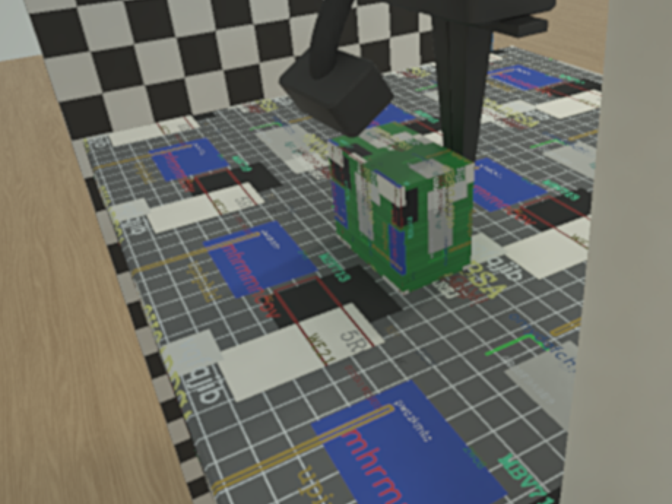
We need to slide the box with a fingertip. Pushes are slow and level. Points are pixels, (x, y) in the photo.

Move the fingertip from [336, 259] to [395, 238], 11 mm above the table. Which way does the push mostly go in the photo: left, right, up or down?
right

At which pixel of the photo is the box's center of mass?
[398, 203]

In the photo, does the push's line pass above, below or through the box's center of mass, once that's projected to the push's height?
Through it

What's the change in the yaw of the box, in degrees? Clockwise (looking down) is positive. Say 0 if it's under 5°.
0
